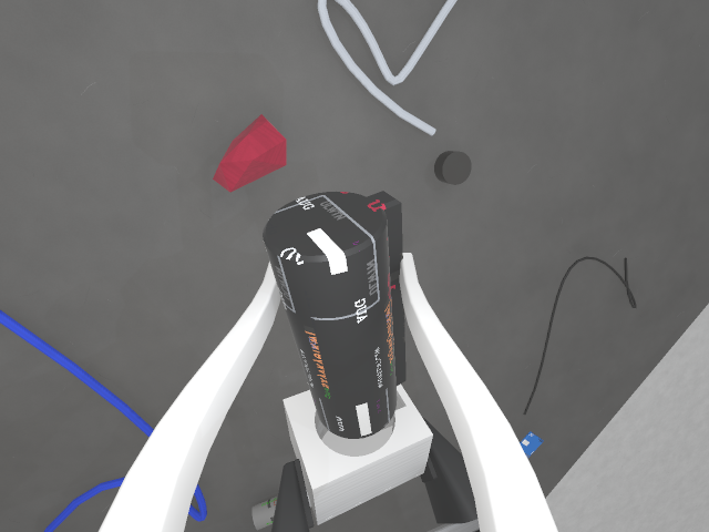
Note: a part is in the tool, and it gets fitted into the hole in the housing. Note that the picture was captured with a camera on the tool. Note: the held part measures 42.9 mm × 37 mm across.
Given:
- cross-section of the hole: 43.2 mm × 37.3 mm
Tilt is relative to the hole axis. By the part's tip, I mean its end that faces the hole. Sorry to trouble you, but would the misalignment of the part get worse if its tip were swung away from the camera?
Yes

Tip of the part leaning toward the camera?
No

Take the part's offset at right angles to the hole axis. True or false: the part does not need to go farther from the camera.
True

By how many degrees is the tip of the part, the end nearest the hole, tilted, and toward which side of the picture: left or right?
6° to the right

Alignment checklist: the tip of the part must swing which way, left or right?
left

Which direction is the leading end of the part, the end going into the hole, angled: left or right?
right

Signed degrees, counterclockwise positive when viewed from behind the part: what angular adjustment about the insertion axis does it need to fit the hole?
-6

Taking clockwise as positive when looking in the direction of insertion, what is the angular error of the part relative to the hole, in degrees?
-6°

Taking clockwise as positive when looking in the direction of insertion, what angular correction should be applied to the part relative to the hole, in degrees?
6°
